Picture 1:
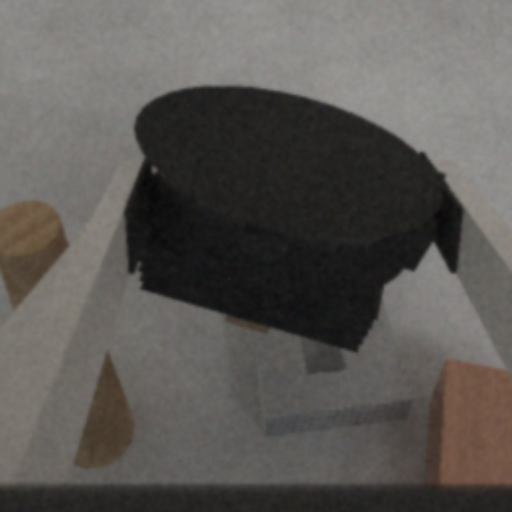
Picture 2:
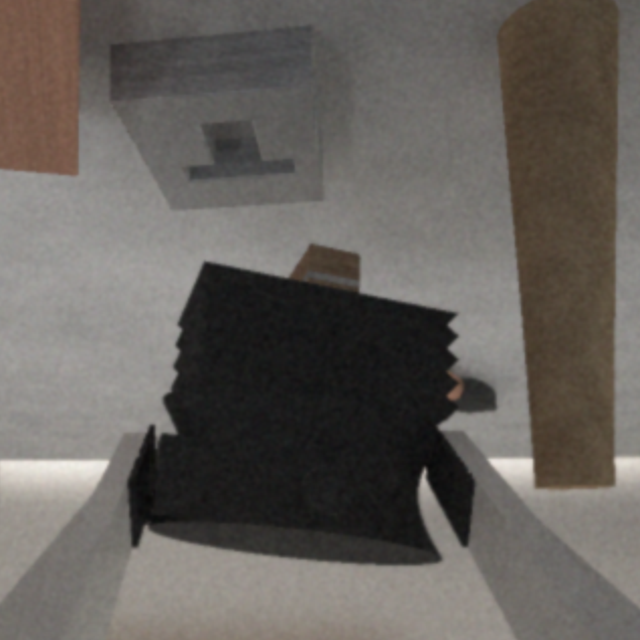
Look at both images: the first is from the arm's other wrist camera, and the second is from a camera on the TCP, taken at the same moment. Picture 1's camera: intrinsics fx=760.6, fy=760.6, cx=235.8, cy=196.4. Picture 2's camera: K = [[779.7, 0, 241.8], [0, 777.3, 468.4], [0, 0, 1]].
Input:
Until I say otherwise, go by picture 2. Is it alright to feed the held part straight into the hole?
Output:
Not yet. Tilt the held part's back end 4 degrees right and 11 degrees to the far side, pivoting on its tip. Roll it 23 degrees counterclockwise, as seen from its back end. Move the held part 16.9 mm left and 4.2 mm to the far side. Then guide it straight in.
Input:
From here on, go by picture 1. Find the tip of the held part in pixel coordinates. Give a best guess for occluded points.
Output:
(259, 285)
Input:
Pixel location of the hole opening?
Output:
(317, 332)
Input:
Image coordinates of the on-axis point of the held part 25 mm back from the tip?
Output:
(269, 238)
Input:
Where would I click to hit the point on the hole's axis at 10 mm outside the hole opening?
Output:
(320, 312)
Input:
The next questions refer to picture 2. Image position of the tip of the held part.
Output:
(314, 276)
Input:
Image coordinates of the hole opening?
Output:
(234, 152)
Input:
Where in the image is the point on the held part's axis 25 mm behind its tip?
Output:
(308, 387)
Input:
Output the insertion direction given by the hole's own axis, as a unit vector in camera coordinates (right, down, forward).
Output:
[0.00, -1.00, 0.08]
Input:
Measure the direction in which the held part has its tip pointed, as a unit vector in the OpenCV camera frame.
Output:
[0.08, -0.96, 0.27]
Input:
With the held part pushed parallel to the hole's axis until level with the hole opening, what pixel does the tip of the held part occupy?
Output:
(312, 141)
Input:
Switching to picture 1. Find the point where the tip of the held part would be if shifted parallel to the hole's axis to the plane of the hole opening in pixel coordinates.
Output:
(258, 346)
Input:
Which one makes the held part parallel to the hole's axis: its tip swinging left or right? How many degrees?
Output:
5 degrees right
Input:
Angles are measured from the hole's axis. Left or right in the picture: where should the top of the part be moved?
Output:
Left
